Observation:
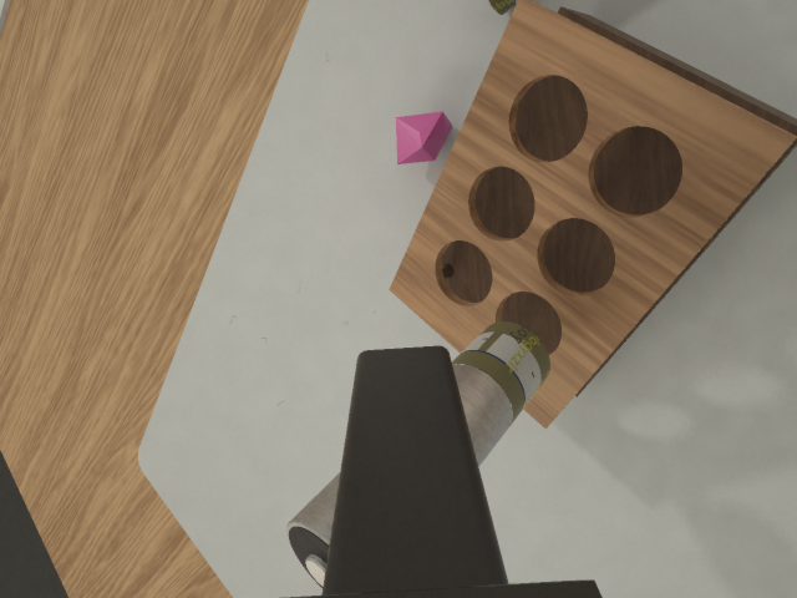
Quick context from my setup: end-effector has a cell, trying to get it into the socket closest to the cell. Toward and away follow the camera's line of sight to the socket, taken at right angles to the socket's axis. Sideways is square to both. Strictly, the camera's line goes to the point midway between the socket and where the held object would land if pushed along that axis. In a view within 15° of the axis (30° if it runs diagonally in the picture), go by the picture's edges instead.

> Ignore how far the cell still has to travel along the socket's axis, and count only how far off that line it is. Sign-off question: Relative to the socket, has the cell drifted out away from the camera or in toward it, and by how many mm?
In toward the camera, 1.1 mm
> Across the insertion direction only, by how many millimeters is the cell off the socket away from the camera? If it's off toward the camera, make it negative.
-1.1 mm
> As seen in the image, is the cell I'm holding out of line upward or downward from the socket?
downward
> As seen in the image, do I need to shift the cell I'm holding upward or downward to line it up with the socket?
upward
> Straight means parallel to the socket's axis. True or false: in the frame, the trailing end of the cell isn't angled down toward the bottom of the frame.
False
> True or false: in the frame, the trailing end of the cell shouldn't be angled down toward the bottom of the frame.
True
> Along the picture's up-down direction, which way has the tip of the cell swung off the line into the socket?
Upward
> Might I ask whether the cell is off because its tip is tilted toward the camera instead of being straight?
Yes
